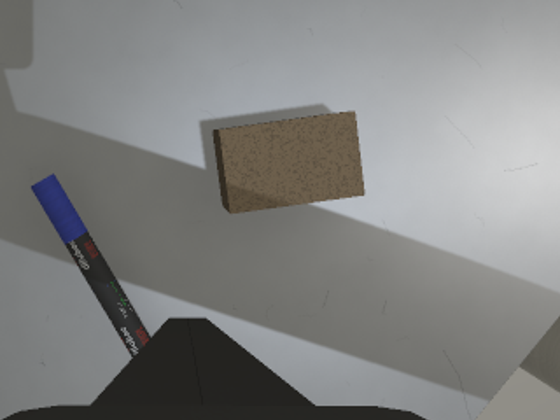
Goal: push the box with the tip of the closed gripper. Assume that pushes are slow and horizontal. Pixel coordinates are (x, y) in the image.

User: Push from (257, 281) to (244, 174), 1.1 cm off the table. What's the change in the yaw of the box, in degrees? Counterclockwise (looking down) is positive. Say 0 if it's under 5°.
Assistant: -23
